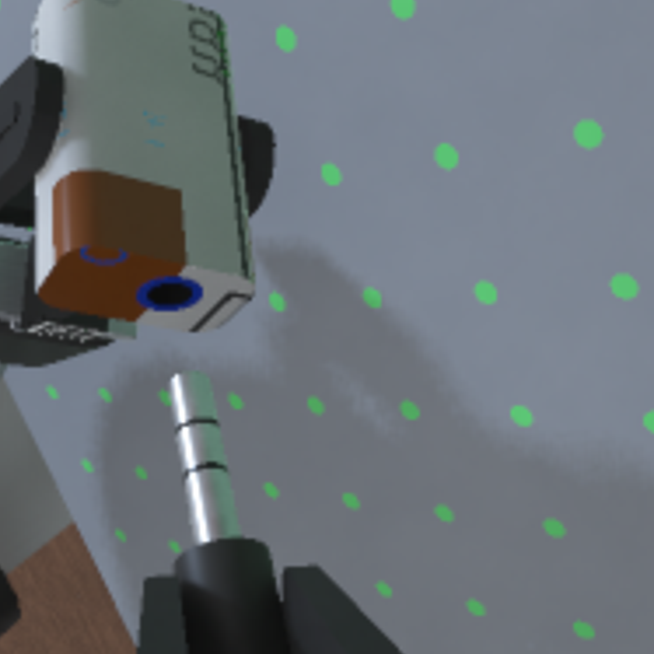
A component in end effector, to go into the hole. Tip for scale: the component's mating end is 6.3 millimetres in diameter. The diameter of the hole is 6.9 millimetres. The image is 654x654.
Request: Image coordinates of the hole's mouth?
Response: (169, 294)
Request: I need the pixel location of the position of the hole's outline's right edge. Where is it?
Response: (192, 292)
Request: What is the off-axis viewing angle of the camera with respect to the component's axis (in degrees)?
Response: 55.9
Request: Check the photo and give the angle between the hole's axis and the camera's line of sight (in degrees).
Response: 59.4
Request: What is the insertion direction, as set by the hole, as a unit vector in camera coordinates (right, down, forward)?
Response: [-0.07, -0.91, 0.40]
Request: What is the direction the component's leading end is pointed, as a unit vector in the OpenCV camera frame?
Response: [-0.15, -0.84, 0.52]
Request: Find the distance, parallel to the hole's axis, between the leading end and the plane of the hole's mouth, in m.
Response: 0.0120 m
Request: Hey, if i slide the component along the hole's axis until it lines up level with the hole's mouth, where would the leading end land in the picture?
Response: (182, 308)
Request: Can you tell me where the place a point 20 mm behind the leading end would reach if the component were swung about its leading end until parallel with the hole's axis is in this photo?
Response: (198, 505)
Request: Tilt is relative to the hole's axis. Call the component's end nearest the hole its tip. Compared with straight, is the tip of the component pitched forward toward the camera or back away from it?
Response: The tip is pitched back away from the camera.
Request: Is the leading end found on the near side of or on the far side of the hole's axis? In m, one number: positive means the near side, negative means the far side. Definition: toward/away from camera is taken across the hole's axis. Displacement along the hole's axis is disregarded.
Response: -0.0045
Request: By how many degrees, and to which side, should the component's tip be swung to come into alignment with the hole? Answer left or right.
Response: 4.8 degrees, right
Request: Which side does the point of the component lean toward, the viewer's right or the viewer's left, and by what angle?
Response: The viewer's left, 4.8°
